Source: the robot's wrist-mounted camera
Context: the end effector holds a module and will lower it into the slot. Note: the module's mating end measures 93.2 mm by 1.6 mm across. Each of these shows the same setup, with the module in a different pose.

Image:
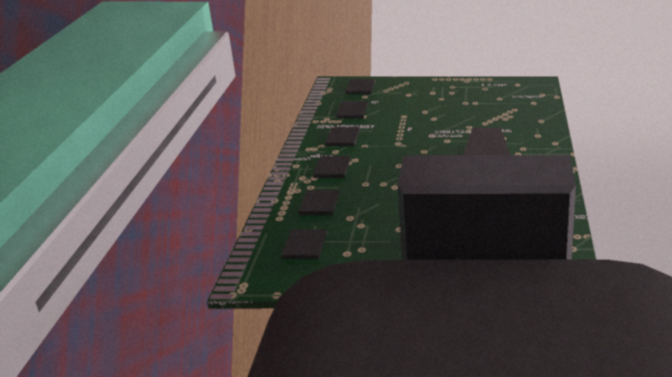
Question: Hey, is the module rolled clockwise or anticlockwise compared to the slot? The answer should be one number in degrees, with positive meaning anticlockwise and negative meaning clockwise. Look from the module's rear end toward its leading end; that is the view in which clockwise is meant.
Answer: 0
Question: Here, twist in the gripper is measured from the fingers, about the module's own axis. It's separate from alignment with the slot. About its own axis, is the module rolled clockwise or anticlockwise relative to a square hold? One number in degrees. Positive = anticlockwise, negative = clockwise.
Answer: 0
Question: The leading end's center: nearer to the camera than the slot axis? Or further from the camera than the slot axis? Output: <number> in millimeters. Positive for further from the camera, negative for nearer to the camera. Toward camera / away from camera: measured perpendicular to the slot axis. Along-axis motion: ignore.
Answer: 0.0
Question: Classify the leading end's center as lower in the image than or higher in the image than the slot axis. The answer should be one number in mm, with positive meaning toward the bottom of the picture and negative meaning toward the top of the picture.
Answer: 0.0
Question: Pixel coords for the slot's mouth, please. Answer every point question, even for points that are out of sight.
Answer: (148, 164)
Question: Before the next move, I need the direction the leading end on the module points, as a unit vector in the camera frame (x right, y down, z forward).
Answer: [-1.00, 0.00, -0.01]

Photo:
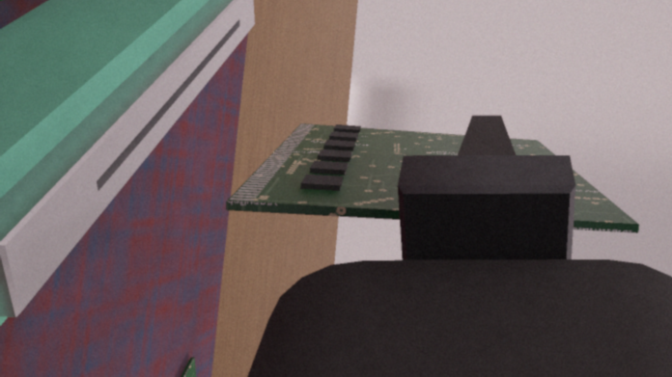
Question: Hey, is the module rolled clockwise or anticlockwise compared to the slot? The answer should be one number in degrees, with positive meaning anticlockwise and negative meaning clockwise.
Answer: -21
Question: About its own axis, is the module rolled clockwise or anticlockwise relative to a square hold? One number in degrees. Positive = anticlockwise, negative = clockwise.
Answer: -20
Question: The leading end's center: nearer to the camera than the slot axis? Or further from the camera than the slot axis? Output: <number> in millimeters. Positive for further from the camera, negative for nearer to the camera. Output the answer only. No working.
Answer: -27.0
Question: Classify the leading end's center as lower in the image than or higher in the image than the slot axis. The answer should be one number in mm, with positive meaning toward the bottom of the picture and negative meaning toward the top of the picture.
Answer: +14.4
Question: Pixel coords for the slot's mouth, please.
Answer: (184, 86)
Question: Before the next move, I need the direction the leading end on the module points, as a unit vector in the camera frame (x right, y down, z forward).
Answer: [-0.99, -0.08, -0.14]

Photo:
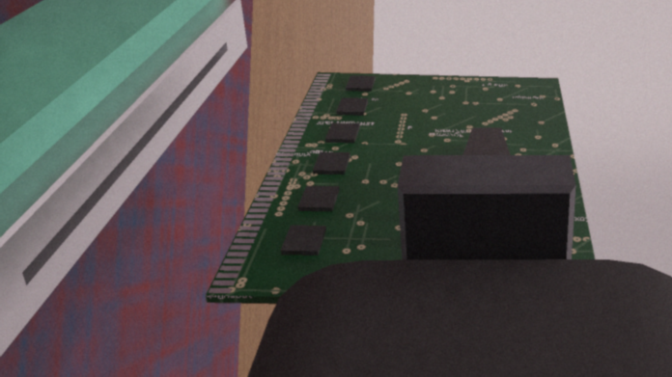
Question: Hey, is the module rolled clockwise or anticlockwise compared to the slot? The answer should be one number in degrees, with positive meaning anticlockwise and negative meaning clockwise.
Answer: +1
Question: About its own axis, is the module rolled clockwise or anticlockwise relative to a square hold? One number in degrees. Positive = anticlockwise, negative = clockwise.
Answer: 0
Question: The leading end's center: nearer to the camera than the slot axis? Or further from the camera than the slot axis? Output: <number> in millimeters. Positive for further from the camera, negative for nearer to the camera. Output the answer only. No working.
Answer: +18.3
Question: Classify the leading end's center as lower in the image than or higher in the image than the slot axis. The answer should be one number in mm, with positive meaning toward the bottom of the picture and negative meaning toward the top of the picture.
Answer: +6.2
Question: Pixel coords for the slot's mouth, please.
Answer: (154, 129)
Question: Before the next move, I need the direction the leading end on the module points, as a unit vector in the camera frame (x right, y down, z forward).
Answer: [-1.00, -0.02, -0.02]

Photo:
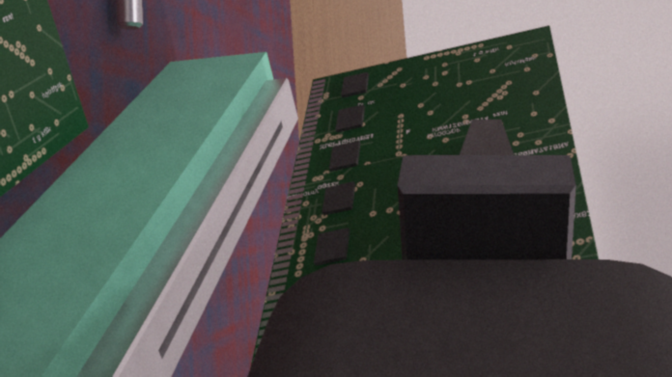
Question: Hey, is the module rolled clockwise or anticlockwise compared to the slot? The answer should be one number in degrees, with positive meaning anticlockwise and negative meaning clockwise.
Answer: +13
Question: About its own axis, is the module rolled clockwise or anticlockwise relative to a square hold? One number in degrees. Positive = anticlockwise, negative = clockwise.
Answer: +13
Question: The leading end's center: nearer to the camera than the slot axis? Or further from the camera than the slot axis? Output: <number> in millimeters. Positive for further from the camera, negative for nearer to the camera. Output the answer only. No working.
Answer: -9.8
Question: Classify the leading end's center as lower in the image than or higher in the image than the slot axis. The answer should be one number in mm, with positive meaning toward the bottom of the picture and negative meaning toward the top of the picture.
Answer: -1.1
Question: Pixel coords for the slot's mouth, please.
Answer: (235, 212)
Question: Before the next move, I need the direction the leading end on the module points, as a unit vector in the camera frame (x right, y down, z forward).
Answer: [-0.97, 0.21, 0.10]

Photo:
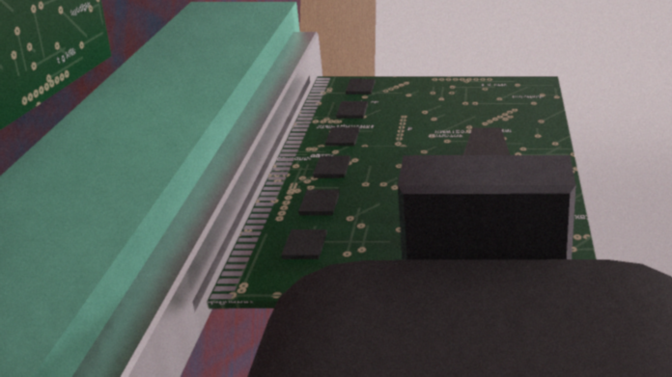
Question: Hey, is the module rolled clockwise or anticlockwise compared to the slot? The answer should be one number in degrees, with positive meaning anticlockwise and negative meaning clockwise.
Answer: 0
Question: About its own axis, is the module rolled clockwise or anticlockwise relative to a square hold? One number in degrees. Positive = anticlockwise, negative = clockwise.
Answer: 0
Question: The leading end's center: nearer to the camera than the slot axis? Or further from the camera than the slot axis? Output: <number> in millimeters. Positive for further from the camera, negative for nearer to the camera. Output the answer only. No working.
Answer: -0.1
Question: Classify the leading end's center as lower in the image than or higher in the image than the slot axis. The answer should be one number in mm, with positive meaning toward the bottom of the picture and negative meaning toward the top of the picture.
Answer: -0.1
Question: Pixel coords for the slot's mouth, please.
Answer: (266, 164)
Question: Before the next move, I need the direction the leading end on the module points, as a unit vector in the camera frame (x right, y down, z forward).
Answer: [-1.00, 0.00, -0.01]

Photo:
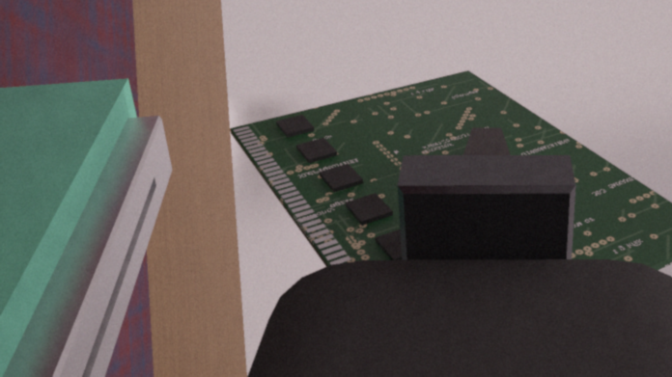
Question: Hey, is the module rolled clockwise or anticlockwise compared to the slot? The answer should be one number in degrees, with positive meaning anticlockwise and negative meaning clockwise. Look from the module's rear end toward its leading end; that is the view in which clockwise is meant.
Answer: 0
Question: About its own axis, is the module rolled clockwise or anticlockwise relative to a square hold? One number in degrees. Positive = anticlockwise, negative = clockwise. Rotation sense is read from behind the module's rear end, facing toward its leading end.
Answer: 0
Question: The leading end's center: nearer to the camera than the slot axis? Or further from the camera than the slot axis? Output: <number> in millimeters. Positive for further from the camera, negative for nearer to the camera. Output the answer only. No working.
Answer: +18.3
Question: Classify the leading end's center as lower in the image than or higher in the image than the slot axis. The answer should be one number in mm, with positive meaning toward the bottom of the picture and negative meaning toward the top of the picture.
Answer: -14.2
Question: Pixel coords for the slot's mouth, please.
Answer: (101, 333)
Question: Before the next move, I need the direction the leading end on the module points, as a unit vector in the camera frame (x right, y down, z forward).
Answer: [-0.84, 0.23, -0.50]

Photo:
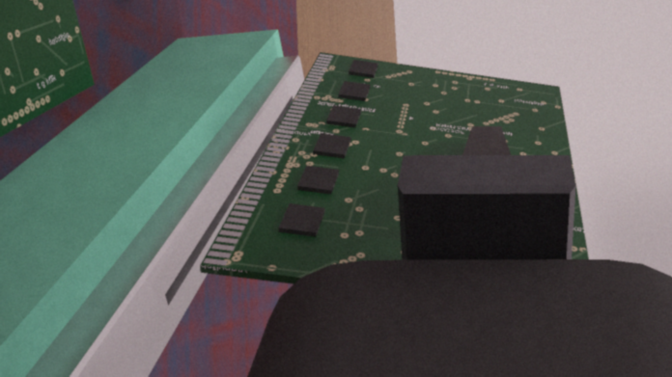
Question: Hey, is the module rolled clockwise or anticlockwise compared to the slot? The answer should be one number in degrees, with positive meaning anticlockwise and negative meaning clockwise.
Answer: +4
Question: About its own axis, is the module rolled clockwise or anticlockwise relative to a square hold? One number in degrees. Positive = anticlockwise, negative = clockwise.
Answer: 0
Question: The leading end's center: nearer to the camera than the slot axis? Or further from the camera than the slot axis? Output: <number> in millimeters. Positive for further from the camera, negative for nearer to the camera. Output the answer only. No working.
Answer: -8.1
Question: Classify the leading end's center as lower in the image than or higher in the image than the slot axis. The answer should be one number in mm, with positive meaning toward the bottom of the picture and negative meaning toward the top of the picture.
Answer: -8.4
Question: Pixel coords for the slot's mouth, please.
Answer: (245, 174)
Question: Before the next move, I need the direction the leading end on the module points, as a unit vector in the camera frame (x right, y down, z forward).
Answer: [-0.99, -0.14, -0.06]

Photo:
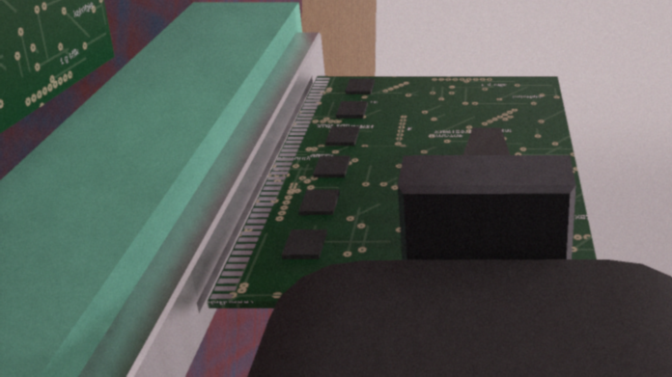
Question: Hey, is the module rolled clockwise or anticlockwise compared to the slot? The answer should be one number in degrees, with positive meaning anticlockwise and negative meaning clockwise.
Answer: 0
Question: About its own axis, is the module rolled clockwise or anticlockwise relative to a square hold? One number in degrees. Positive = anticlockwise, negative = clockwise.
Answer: 0
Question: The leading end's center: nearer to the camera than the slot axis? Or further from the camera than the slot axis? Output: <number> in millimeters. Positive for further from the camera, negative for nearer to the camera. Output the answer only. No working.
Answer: 0.0
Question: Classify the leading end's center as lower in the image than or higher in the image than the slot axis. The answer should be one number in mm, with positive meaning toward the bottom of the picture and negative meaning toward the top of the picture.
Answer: -0.3
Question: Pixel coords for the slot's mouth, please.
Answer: (269, 165)
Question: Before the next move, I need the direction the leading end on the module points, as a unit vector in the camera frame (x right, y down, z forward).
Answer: [-1.00, 0.00, -0.01]
